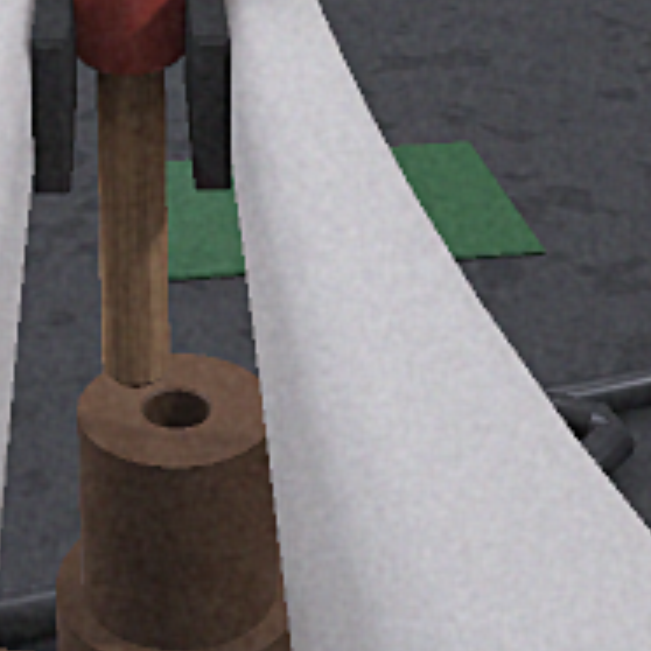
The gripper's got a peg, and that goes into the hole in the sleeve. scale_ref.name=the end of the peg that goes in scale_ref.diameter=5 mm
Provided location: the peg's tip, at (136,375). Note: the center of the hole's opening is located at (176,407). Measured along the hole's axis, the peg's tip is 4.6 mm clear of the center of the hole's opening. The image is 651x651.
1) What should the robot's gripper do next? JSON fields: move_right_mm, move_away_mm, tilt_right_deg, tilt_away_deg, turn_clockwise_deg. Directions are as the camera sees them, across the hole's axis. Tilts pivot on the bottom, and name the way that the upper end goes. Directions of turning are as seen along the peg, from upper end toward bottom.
{"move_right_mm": 3.0, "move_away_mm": 3.2, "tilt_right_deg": 0, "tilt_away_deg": 0, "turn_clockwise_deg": 0}
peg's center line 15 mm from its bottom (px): (132,186)
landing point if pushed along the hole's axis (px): (137,432)
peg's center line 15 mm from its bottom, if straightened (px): (132,186)
